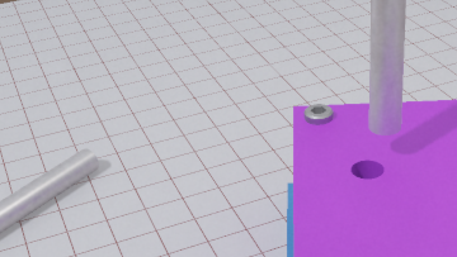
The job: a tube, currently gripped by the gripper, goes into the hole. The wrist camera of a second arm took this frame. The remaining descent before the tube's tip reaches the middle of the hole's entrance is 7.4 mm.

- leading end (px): (385, 127)
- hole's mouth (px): (367, 169)
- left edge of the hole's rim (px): (350, 169)
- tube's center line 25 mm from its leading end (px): (388, 7)
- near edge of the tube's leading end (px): (385, 135)
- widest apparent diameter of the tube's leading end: 32 px
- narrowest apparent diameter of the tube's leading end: 16 px
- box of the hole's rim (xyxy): [350, 160, 384, 179]
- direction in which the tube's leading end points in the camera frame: [0.03, 0.87, 0.50]
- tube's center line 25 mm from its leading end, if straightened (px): (386, 7)
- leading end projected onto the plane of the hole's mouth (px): (384, 158)
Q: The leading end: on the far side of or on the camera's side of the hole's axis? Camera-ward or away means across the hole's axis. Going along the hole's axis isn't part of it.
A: far side
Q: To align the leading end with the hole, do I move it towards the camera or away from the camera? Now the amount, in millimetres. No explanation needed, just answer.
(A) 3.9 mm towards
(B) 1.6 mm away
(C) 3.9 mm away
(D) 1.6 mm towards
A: A
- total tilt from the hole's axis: 1°
